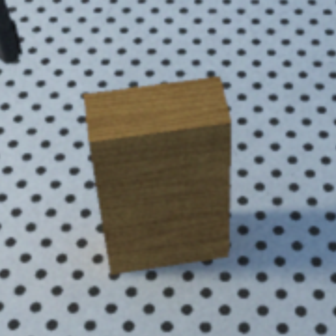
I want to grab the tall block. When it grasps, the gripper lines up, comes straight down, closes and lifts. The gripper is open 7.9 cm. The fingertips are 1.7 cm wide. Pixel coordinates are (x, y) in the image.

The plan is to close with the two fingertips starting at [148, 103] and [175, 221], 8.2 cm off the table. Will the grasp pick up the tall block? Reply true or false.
true
